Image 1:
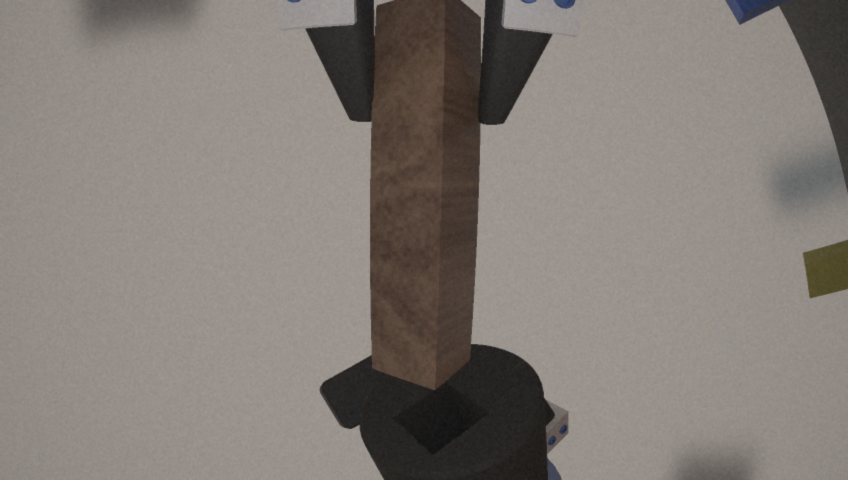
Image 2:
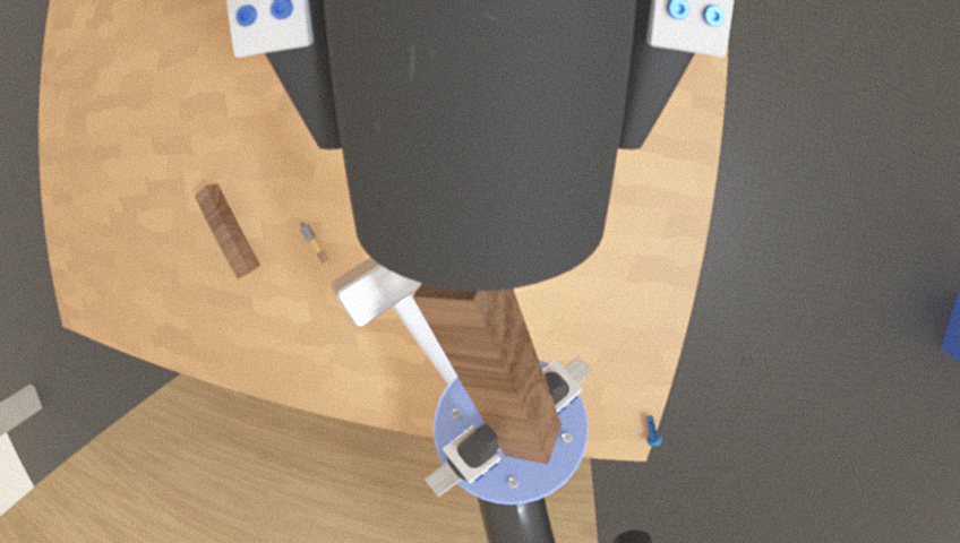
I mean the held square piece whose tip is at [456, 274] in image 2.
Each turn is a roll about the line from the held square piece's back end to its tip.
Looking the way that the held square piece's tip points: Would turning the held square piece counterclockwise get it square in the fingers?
Yes
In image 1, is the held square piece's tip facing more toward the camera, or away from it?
Away
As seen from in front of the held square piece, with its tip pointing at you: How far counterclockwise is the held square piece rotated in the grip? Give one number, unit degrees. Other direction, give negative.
+32
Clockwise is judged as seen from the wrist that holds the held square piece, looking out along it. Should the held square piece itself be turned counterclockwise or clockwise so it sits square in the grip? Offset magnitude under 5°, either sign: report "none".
Counterclockwise
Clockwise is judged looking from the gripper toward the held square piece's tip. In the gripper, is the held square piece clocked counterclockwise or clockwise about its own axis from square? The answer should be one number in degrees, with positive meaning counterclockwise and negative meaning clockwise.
-32
